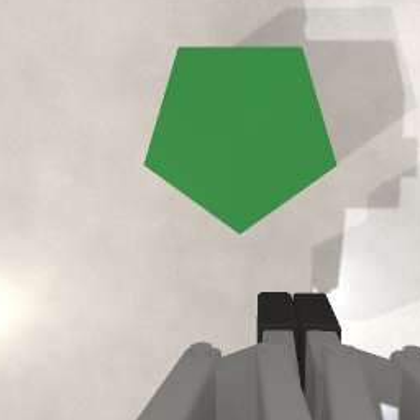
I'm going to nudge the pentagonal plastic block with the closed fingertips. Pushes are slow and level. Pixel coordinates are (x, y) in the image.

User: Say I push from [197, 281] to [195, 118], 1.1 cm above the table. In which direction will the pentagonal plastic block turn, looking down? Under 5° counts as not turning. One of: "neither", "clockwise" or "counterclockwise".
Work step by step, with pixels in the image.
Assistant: In the image, it goes mostly up.
The center of mass is at [242, 134].
The push's line passes left of the center of mass.
Pushing up, left of the center of mass, turns it clockwise.
Answer: clockwise
